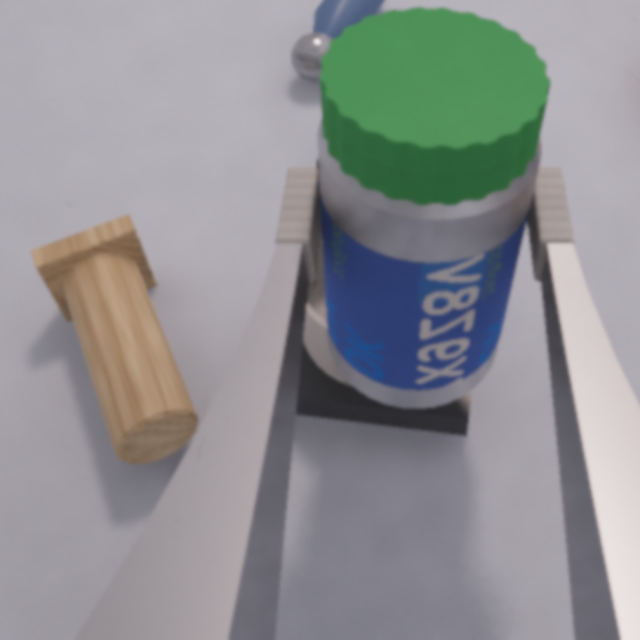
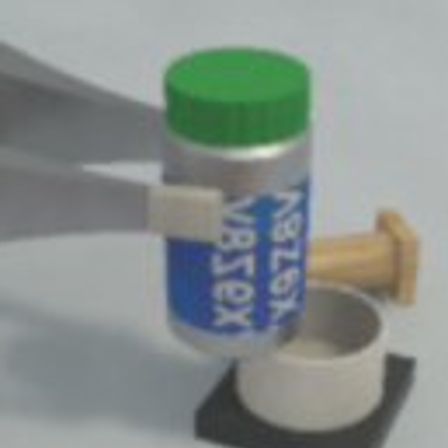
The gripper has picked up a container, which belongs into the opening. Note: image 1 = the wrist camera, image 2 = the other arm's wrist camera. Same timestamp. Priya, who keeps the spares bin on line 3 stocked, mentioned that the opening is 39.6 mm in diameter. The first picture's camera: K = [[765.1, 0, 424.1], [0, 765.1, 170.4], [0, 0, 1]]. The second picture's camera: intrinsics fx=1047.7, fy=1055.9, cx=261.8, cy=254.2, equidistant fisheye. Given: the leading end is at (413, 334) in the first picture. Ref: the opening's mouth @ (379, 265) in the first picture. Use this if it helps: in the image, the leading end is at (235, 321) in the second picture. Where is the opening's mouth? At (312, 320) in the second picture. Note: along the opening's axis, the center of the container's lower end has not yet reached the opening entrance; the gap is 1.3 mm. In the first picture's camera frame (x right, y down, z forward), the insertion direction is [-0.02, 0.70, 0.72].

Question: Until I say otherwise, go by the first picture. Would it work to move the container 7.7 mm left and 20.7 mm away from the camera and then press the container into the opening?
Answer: No. Tilt the container's back end 2° left, pivoting on its leading end. Then make that move, and guide it straight in.
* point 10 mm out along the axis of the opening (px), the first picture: (378, 239)
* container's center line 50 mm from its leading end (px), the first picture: (426, 178)
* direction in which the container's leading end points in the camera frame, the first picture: [-0.06, 0.71, 0.70]
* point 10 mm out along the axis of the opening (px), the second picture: (313, 290)
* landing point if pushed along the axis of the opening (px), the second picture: (235, 325)
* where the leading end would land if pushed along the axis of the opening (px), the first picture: (412, 337)
